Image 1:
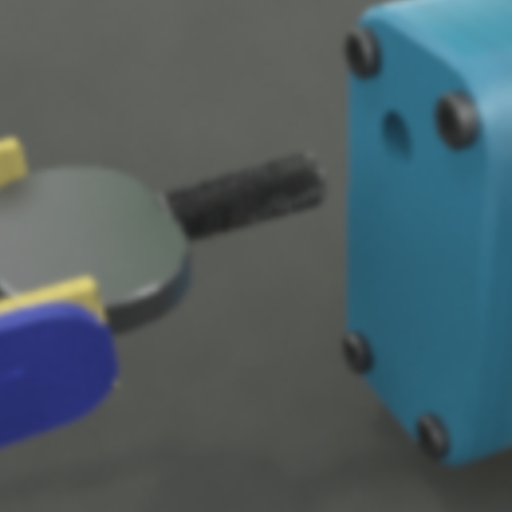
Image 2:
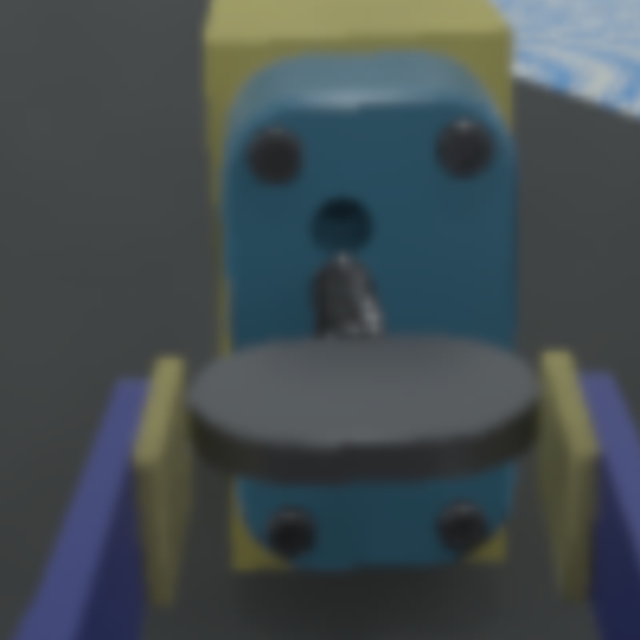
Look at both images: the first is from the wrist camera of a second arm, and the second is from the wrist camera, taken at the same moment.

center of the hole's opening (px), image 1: (396, 139)
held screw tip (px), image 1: (312, 179)
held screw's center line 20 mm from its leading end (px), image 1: (136, 228)
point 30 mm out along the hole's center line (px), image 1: (134, 209)
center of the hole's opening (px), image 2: (341, 227)
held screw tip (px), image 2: (341, 285)
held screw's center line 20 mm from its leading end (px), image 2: (357, 372)
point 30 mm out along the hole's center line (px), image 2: (357, 346)
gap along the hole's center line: 10.0 mm
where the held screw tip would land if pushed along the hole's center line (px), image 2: (337, 250)
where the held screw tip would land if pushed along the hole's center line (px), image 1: (393, 157)

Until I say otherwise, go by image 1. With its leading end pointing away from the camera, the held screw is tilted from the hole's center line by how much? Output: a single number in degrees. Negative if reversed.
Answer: 1

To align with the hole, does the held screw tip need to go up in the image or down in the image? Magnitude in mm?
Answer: 1.7 mm up

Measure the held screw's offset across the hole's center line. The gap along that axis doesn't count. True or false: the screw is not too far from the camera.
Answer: False

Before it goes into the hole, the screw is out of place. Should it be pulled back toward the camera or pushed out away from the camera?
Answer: Pulled back
